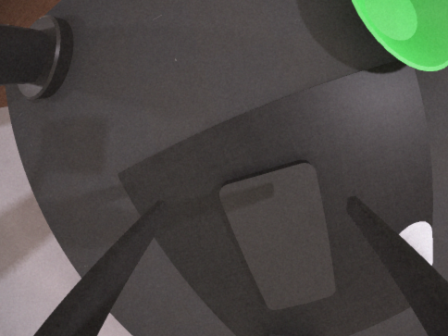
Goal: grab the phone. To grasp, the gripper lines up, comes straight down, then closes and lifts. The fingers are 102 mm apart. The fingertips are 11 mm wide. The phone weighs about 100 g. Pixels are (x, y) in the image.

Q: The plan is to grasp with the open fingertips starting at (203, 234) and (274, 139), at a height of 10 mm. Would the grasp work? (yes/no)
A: no
